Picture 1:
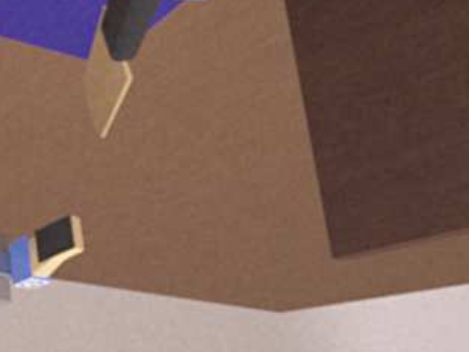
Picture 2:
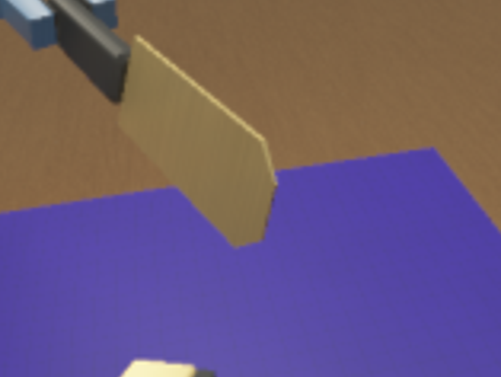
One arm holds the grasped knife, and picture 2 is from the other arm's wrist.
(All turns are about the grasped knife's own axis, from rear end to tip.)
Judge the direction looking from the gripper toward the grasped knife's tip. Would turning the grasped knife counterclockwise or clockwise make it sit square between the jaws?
Clockwise
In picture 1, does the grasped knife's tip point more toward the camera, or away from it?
Away
